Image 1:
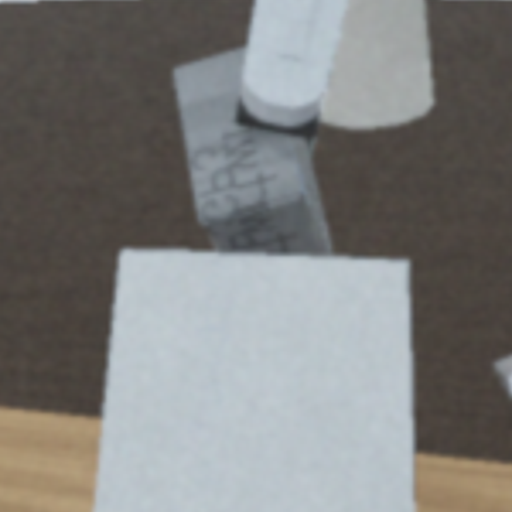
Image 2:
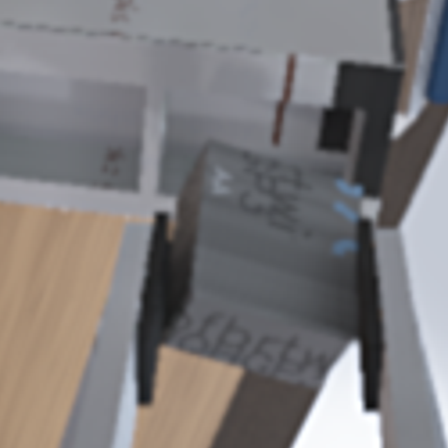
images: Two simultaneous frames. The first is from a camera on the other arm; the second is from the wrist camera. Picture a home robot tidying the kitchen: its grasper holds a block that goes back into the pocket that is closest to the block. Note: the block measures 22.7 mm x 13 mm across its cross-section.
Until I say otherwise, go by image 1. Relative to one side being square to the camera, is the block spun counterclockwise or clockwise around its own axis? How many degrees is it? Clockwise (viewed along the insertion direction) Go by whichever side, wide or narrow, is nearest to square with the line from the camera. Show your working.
Across its leading end, its midline runs from (230, 271) to (317, 247)
Square to the camera, that would run from (229, 268) to (318, 250)
So it's rolled about 8° clockwise
So: Clockwise, 8°
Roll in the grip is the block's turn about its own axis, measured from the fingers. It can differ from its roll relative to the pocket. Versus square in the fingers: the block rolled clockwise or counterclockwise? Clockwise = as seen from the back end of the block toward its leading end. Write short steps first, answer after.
Across its leading end, its midline runs from (230, 271) to (317, 247)
Square in the fingers, that would run from (229, 262) to (318, 256)
So it's rolled about 21° clockwise
So: Clockwise
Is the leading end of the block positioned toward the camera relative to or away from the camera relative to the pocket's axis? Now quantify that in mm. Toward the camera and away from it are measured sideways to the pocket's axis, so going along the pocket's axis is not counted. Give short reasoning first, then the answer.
Image 1: leading end at (274, 259), pocket at (250, 343)
Image 2: leading end at (268, 188), pocket at (257, 154)
Let g be the gap along the axis, d the offset away from image 1's camera, and s the offset to the right in image 1
s ≈ 2.6 mm
In image 1 it looks 10.8 mm out along the axis: 0.85 g - 0.53 d = 10.8
In image 2 it looks 1.8 mm across the axis (right is positive): -1.0 d + 0.06 s = 1.8
Solving: g = 11.7 mm, d = -1.6 mm
So: Toward, 1.6 mm
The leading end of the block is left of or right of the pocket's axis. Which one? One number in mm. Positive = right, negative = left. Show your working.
Leading end at (274, 259), pocket at (250, 343)
Gap along the axis ≈ 11.7 mm
Pushed straight in, it lands at (271, 336)
Its miss has a component of 21.0 px right
Scale that way ≈ 8.13 px/mm
Offset = 21.0 / 8.13 = 2.6 mm
So: 2.6
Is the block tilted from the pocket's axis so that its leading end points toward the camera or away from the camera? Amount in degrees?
0°
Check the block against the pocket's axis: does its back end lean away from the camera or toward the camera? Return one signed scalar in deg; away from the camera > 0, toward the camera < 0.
0
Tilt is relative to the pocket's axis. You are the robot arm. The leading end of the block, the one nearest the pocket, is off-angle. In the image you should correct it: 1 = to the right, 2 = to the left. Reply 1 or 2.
2
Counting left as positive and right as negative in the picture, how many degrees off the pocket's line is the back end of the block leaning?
11°
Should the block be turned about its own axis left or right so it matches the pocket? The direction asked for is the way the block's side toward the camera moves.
Right
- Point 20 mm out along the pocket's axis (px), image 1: (255, 214)
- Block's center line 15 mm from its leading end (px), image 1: (255, 169)
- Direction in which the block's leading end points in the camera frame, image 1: [0.14, 0.88, -0.46]
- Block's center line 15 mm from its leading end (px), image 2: (262, 271)
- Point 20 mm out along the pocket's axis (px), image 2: (252, 238)
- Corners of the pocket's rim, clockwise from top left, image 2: (165, 88), (365, 110), (345, 216), (155, 195)
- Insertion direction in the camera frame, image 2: [0.07, -0.58, 0.81]
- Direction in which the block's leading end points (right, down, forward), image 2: [0.09, -0.72, 0.69]
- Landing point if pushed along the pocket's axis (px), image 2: (271, 141)
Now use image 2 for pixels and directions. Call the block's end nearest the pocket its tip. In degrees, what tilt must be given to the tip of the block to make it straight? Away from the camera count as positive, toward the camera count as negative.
+11°
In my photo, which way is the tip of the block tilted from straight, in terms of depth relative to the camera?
Toward the camera
